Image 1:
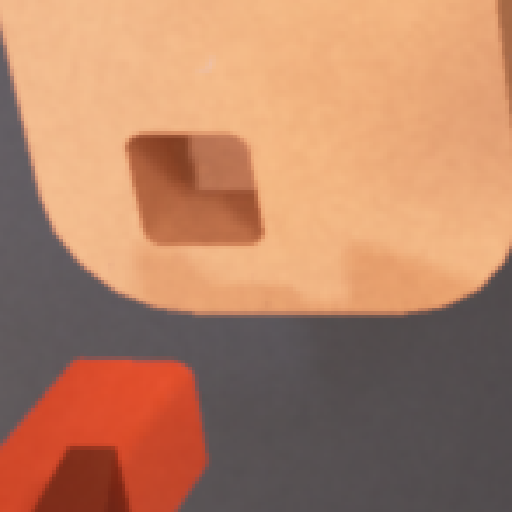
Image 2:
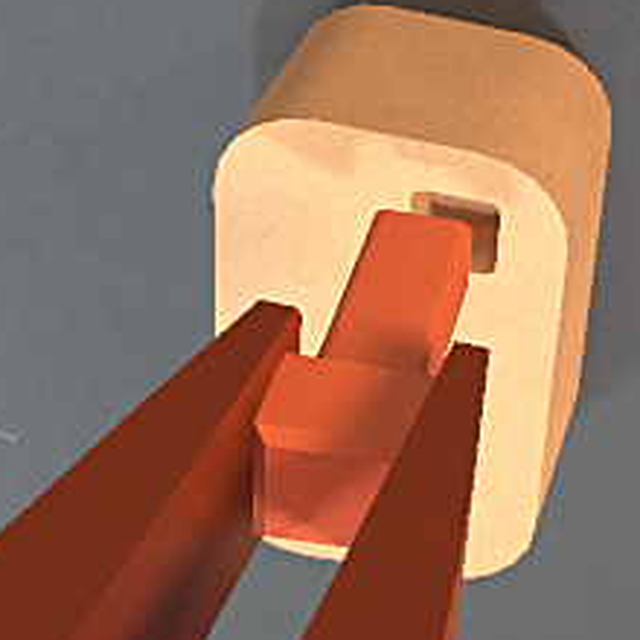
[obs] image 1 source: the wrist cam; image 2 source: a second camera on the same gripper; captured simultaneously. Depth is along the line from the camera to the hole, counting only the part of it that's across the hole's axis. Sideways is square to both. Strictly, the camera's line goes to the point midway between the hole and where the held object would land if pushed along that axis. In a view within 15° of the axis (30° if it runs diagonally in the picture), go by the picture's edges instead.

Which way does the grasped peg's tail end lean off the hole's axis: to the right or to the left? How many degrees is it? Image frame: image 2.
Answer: Right, 3 degrees
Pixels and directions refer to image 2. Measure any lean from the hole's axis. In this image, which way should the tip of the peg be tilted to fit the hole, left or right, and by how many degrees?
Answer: Right, 3 degrees
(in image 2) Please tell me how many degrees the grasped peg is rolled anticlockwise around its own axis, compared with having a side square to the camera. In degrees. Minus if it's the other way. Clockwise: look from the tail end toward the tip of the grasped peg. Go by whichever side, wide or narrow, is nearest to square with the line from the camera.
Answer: 12
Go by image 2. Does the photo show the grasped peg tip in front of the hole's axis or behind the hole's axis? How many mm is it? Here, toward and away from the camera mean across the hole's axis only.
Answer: In front, 7.9 mm
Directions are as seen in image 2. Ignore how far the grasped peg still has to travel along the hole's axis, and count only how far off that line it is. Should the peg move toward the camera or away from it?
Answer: away
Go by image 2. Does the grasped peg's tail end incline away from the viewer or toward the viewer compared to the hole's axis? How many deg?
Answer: Away, 2 degrees
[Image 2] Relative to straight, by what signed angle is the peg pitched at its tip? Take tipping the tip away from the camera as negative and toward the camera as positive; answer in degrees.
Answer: +2°
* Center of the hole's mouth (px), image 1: [195, 190]
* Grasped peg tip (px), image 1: [139, 414]
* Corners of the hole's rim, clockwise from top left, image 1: [122, 134], [246, 133], [267, 245], [145, 245]
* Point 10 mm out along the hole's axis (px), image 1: [148, 261]
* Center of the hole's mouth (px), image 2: [453, 233]
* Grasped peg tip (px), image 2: [422, 251]
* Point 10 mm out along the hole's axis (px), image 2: [425, 295]
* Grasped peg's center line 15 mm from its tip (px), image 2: [379, 367]
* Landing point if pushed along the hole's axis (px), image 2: [465, 159]
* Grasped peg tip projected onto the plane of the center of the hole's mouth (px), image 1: [208, 300]
